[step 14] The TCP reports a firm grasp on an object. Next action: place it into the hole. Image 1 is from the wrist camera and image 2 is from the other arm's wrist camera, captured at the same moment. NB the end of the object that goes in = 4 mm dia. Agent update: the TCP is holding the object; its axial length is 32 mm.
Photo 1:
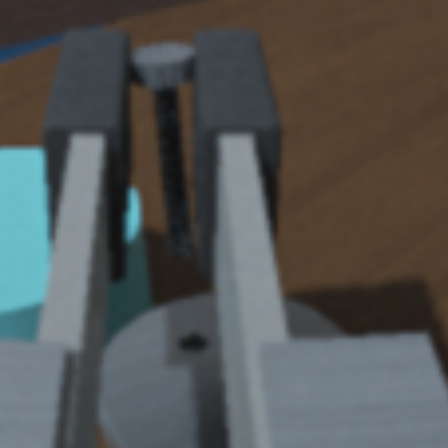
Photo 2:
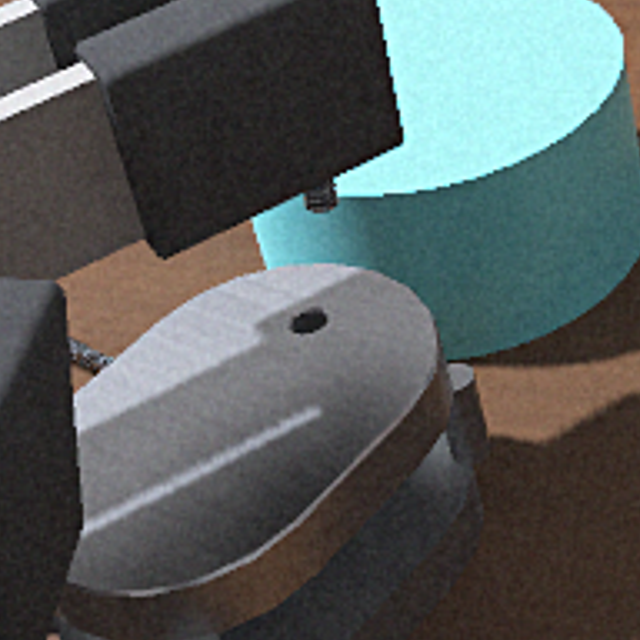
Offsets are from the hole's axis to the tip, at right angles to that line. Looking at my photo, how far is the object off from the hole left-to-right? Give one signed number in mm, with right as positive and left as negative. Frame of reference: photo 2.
+5.2 mm

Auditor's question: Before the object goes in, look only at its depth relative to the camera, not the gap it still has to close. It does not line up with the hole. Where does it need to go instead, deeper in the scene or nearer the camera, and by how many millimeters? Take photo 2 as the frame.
Nearer the camera, 2.3 mm
